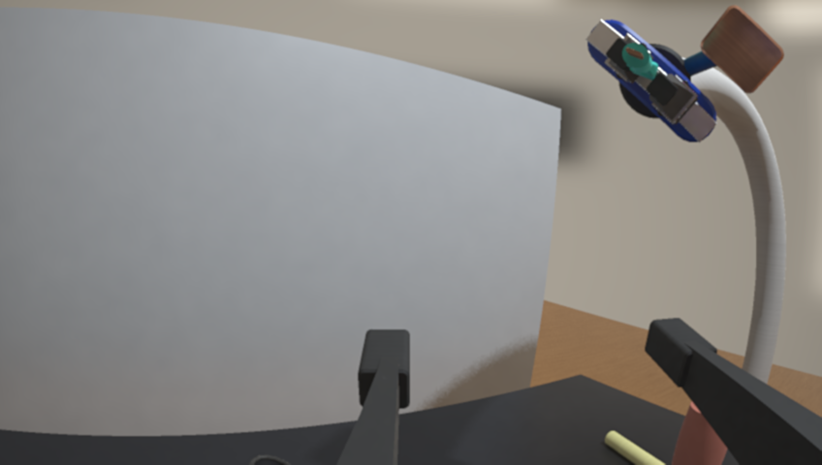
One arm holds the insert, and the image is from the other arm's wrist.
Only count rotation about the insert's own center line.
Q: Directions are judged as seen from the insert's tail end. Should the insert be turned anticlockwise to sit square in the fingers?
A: yes
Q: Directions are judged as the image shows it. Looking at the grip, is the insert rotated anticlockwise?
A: yes
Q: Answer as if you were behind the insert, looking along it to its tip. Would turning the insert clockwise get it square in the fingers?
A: no
